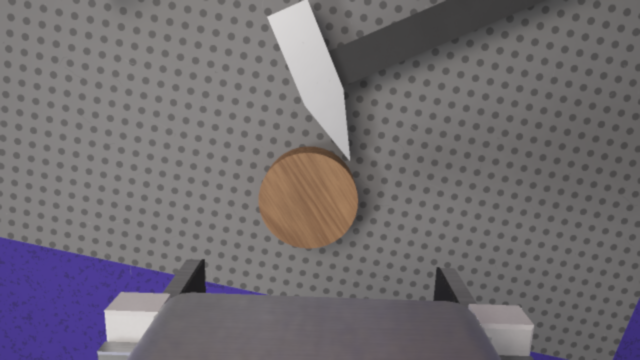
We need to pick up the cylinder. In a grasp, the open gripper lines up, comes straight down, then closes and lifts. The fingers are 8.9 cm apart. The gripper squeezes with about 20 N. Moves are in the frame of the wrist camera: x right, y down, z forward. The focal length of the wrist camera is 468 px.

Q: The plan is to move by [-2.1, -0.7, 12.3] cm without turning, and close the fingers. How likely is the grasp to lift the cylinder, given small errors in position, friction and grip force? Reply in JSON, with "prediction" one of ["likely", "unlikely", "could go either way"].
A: {"prediction": "unlikely"}

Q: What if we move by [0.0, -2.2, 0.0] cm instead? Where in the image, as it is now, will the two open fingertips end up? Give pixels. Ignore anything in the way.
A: [205, 229] and [433, 237]

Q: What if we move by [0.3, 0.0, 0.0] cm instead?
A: [213, 285] and [441, 293]

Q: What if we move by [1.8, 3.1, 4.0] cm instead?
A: [263, 332] and [450, 338]

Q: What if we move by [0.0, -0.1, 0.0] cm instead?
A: [205, 283] and [433, 291]

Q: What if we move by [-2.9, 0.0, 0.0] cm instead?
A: [130, 285] and [358, 293]

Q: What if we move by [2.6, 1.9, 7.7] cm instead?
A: [286, 289] and [447, 295]
